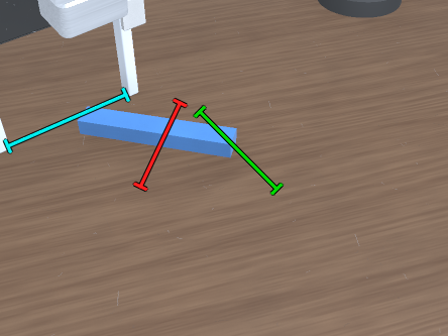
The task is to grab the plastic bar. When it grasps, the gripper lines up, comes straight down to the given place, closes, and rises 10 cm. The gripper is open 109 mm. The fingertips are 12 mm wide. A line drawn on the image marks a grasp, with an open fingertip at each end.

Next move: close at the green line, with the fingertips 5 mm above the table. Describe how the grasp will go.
It slips out as the fingers close.
